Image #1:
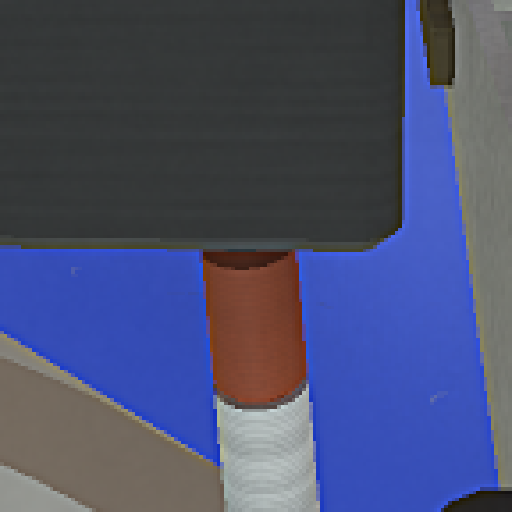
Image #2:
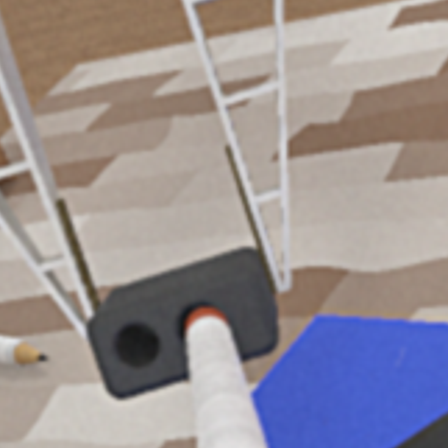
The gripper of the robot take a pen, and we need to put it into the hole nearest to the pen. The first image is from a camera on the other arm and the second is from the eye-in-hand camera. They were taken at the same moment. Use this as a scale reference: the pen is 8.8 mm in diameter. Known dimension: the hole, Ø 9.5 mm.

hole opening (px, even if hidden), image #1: [229, 210]
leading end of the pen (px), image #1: [247, 233]
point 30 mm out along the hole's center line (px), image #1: [231, 509]
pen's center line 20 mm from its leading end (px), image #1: [265, 433]
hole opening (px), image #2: [199, 326]
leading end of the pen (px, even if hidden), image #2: [206, 327]
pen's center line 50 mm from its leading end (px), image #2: [215, 371]
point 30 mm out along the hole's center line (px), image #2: [191, 355]
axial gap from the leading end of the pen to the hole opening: 2.4 mm
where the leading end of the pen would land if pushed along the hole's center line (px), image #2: [207, 325]
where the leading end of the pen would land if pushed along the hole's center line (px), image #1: [247, 209]
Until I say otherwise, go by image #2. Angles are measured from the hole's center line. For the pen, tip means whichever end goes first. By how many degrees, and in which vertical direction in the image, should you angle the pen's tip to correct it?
2° up
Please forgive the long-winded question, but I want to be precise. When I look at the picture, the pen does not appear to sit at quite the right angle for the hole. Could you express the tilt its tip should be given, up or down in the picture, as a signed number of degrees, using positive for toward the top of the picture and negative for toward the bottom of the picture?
+2°
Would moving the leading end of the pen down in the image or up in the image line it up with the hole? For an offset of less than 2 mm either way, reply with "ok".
ok
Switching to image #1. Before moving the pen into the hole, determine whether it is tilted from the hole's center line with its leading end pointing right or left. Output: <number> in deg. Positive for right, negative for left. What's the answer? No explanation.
-5
